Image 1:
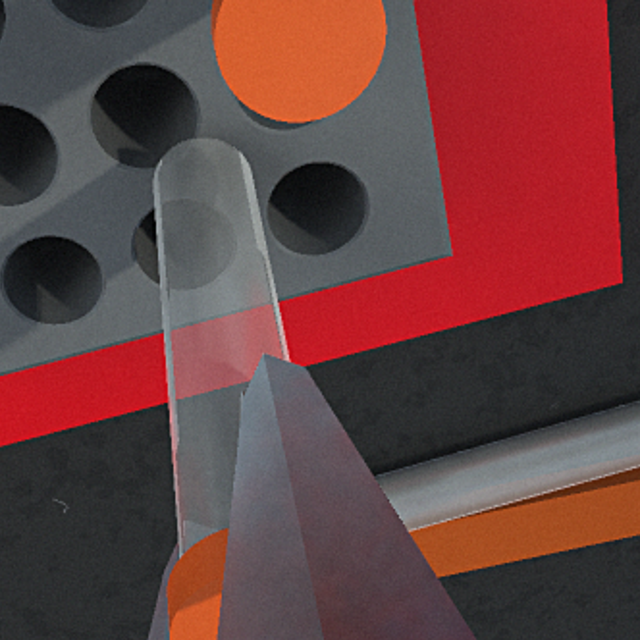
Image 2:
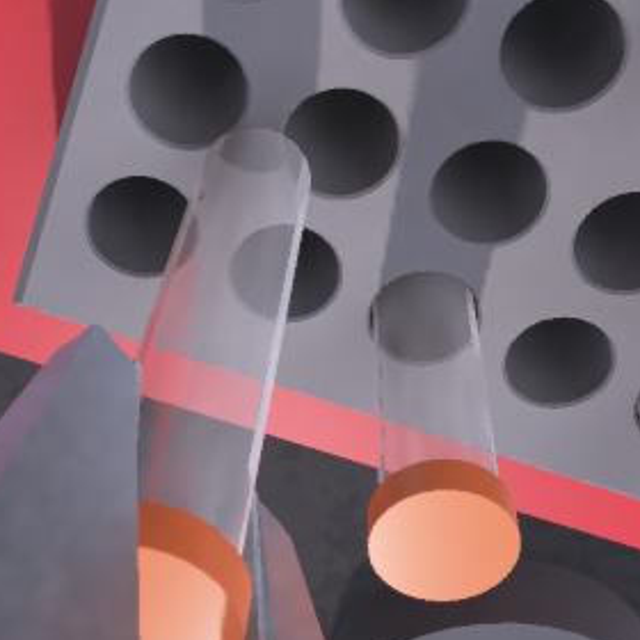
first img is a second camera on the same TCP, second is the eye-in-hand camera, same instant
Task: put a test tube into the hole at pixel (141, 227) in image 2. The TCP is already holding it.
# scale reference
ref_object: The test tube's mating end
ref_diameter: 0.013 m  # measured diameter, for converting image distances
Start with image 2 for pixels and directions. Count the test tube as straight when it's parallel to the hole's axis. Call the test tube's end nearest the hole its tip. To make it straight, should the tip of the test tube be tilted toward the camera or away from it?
The tip should be tilted 2° toward the camera.
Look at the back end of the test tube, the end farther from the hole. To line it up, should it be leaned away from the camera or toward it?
Away
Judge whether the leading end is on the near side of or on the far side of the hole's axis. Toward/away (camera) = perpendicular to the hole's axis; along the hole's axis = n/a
near side
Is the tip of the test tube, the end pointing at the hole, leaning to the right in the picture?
Yes
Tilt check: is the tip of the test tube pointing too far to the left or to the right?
right
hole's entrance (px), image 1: (316, 211)
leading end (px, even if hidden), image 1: (202, 180)
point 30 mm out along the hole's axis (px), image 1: (354, 319)
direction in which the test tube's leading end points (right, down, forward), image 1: [-0.10, -0.66, 0.75]
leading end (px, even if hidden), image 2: (256, 175)
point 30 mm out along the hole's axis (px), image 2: (109, 365)
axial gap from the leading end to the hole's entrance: 4 mm
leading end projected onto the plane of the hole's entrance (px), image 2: (257, 159)
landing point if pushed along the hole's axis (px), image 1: (200, 168)
